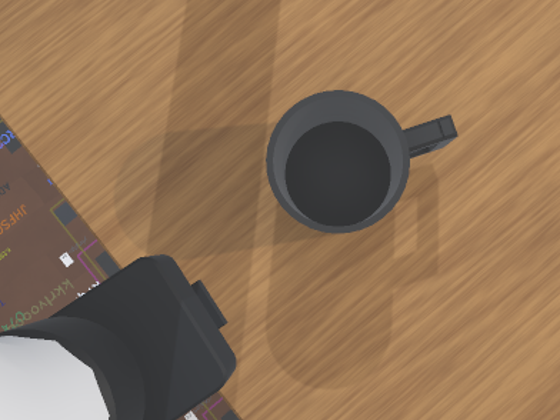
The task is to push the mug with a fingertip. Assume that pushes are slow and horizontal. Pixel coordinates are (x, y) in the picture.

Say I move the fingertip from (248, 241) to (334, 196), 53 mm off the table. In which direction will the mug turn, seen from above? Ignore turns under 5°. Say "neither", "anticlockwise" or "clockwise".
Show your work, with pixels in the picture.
In the picture, it goes mostly right.
The center of mass is at (348, 165).
The push's line passes below the center of mass.
Pushing right, below the center of mass, turns it counterclockwise.
Answer: anticlockwise
